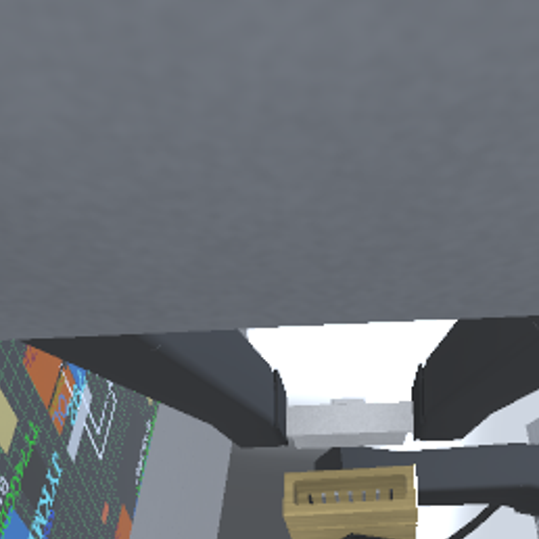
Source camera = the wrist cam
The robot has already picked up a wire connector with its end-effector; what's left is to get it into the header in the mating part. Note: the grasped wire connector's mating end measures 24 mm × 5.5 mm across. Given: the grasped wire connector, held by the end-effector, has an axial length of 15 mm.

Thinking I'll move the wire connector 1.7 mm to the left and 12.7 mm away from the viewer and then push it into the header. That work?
Not yet. That move goes the wrong way. Swing the wire connector's rear end 20° away from the viewer, pivoting on its leading end. Shift the wire connector 1.7 mm to the left and 12.7 mm toward the viewer. Then slide it straight in.
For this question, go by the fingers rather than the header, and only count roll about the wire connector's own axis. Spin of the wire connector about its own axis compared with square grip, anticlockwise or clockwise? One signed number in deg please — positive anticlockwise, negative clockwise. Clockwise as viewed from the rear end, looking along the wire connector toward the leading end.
0
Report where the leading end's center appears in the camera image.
(349, 434)
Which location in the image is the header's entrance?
(349, 489)
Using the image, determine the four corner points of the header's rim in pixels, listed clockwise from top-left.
(293, 480), (405, 473), (407, 499), (293, 505)
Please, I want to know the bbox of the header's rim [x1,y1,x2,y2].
[293, 473, 407, 505]
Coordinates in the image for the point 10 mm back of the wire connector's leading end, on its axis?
(349, 424)
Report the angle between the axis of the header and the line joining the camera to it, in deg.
28°
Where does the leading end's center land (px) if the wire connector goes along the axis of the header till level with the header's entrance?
(350, 438)
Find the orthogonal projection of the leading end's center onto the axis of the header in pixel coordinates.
(348, 486)
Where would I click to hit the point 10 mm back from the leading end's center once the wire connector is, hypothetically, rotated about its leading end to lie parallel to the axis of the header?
(346, 408)
